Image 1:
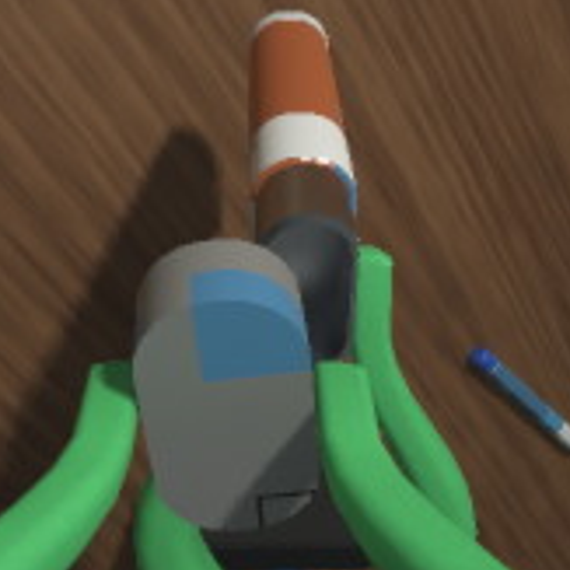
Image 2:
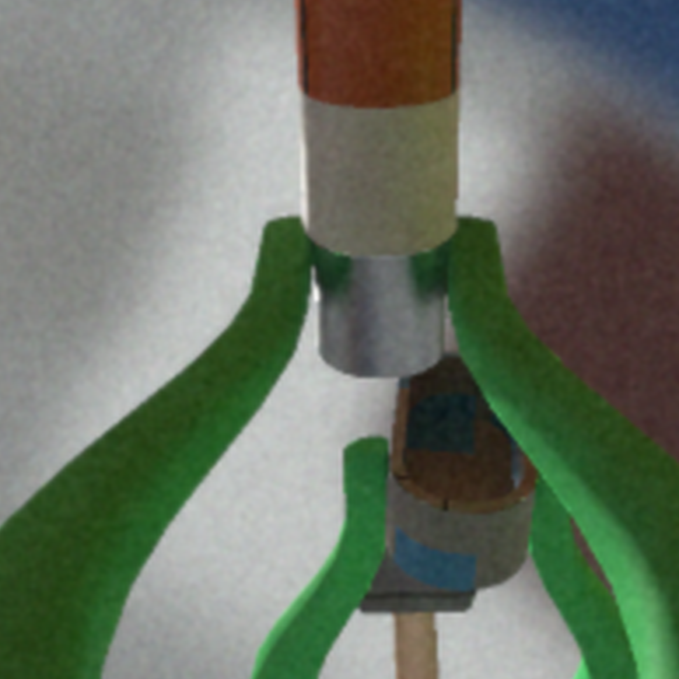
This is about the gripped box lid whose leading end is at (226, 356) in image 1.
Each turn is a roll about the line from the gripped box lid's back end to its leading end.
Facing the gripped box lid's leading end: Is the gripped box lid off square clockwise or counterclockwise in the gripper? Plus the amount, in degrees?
6° clockwise
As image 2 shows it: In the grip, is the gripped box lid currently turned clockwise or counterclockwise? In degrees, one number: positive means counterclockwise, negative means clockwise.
-6
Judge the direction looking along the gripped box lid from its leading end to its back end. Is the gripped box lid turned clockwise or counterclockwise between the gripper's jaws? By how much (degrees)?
6° clockwise
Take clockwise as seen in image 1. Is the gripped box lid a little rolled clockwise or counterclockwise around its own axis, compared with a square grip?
counterclockwise
